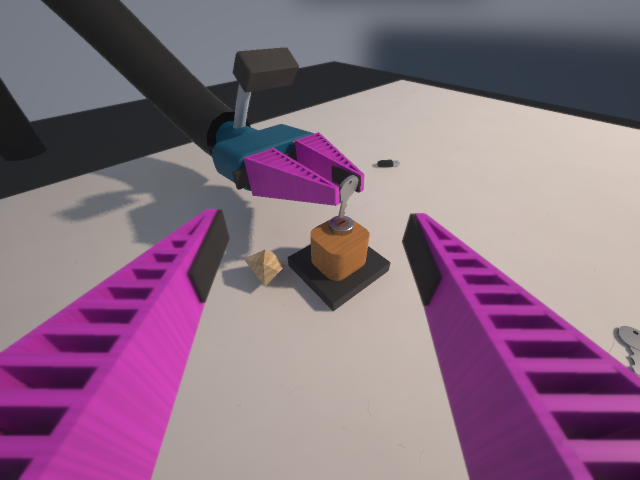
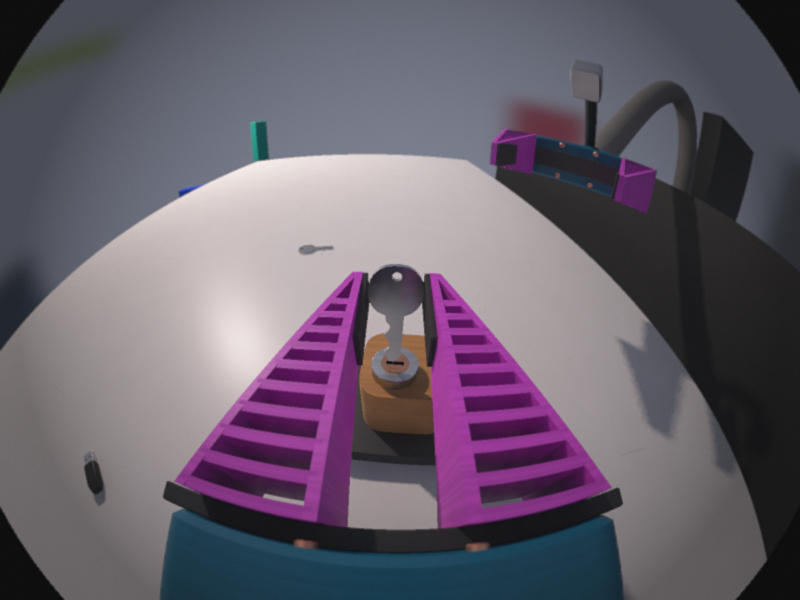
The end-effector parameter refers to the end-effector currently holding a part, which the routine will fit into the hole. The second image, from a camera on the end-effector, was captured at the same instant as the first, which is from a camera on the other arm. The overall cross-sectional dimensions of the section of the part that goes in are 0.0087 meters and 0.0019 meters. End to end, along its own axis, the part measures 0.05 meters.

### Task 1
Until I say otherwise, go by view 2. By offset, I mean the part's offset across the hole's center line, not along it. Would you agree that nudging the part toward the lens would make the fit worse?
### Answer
Yes
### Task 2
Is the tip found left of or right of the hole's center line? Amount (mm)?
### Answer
Left, 2.0 mm
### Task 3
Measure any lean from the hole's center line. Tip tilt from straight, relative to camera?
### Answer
9.8° toward the camera.
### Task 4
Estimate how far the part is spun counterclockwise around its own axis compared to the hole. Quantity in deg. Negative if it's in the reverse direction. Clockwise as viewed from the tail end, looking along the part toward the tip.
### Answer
3.6
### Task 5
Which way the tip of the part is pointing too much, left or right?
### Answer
It points too much to the left.
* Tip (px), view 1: (341, 217)
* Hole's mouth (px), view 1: (341, 222)
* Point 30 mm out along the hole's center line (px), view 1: (343, 197)
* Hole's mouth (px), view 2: (395, 363)
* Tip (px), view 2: (391, 360)
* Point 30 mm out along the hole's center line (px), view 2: (397, 318)
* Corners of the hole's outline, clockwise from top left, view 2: (386, 360), (404, 361), (404, 365), (385, 364)
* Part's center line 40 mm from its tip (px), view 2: (396, 286)
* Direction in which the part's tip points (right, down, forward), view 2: [-0.07, 0.89, 0.45]
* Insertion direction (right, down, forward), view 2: [-0.04, 0.80, 0.59]
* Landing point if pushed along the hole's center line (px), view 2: (391, 366)
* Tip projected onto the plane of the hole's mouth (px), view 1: (341, 220)
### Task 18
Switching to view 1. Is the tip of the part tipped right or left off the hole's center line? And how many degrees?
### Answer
Left, 6.1°
